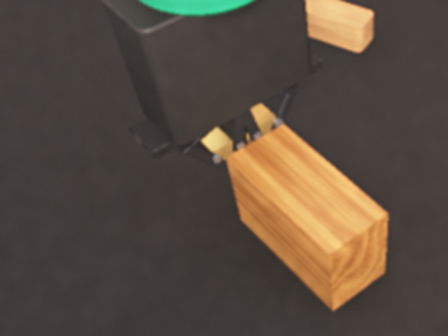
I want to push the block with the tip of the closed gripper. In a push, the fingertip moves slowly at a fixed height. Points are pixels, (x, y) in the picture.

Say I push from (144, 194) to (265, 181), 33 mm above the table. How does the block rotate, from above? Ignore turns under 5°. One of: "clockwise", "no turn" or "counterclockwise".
clockwise
